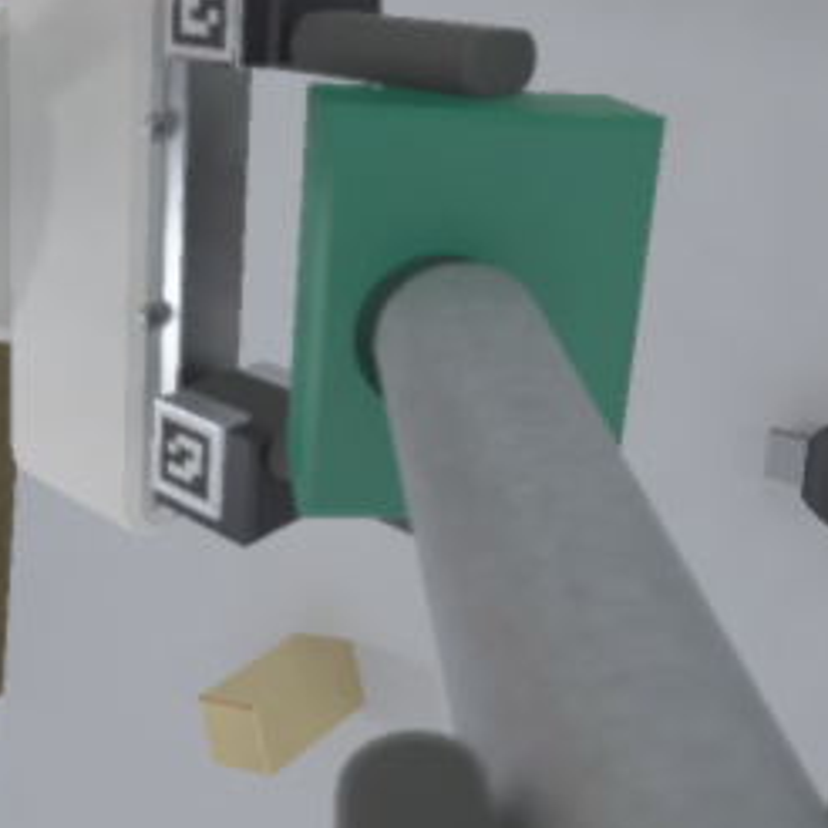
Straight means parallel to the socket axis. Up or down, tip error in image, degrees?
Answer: Up 4°
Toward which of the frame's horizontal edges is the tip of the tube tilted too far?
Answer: Toward the top edge
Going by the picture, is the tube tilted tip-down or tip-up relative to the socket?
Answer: tip-up
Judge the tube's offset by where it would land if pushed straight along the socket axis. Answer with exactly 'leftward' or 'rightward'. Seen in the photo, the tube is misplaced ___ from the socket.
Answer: rightward
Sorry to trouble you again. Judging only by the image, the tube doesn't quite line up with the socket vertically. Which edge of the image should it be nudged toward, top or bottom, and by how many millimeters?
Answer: Bottom, 1.8 mm
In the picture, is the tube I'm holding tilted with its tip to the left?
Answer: No
